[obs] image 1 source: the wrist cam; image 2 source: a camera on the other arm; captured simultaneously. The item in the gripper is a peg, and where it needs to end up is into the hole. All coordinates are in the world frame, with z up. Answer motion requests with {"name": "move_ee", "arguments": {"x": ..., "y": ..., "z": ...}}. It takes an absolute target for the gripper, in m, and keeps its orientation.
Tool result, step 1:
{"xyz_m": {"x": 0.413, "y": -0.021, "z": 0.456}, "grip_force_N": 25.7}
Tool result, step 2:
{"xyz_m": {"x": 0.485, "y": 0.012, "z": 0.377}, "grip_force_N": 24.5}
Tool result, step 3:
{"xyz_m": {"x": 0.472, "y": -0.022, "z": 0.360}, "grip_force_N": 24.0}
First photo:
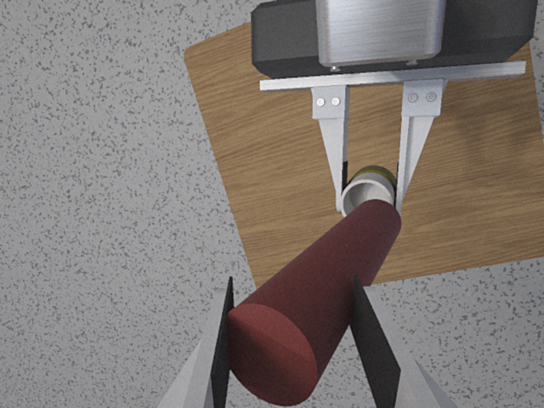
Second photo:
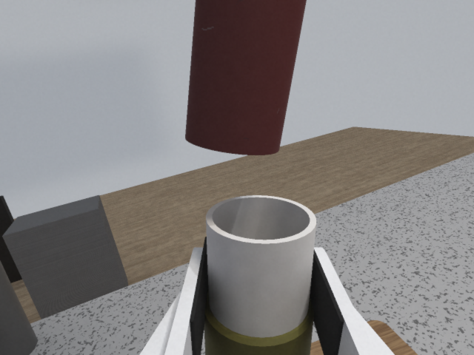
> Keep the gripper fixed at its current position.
{"name": "move_ee", "arguments": {"x": 0.472, "y": -0.022, "z": 0.360}}
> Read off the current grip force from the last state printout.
24.0 N
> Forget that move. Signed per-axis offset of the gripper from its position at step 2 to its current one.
{"x": -0.013, "y": -0.034, "z": -0.017}
